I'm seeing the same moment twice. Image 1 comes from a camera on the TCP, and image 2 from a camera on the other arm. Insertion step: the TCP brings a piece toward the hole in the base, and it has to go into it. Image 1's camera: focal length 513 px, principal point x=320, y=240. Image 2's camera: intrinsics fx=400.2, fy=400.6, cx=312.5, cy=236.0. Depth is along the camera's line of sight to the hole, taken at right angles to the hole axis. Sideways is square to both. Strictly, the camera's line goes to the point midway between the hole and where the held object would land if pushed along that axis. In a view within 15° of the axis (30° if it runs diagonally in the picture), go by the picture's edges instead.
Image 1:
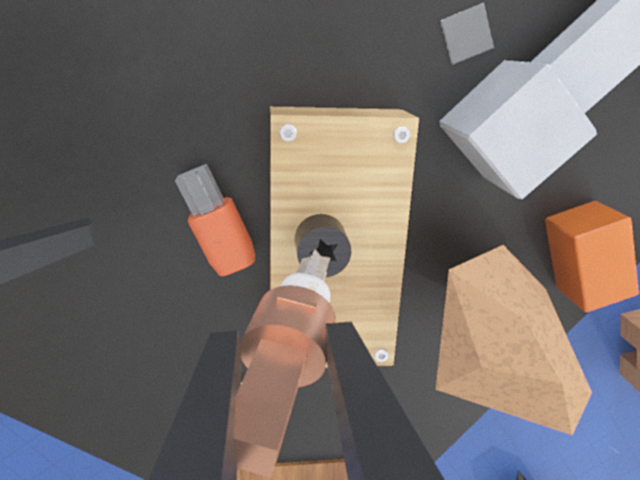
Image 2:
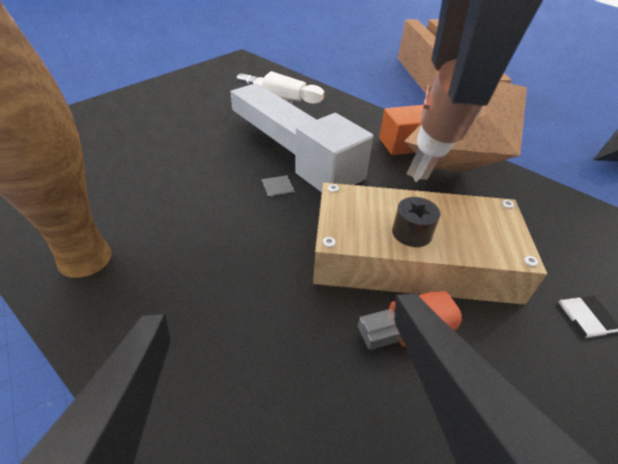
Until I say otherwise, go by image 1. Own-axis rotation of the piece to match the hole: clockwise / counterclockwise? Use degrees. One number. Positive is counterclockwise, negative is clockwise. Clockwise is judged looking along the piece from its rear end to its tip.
+9
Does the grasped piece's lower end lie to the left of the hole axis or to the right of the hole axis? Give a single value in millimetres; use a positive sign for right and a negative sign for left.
-3.0
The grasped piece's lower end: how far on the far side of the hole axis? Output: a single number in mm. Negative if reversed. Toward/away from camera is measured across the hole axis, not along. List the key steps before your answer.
Image 1: tip at x=316, y=262, hole at x=324, y=252
Image 2: tip at x=417, y=174, hole at x=419, y=210
Let g be the gap along the axis, d the offset away from image 1's camera, and s the offset to the right in image 1
s ≈ -3.0 mm
In image 1 it looks 2.0 mm out along the axis: 0.4 g + 0.92 d + 0.02 s = 2.0
In image 2 it looks 13.0 mm out along the axis: 0.78 g + 0.33 d + 0.53 s = 13.0
Solving: g = 21.8 mm, d = -7.2 mm
Answer: -7.2
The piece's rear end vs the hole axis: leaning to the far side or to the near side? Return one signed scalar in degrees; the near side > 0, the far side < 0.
0
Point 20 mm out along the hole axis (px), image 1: x=332, y=278
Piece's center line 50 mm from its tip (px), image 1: x=274, y=376
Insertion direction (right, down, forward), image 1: [-0.10, -0.36, 0.93]
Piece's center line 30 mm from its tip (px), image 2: x=447, y=115
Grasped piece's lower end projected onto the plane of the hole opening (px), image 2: x=405, y=216
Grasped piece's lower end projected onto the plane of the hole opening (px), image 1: x=310, y=235
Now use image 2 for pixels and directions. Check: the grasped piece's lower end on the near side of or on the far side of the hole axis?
Near side
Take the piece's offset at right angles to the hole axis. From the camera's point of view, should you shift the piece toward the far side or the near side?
The far side
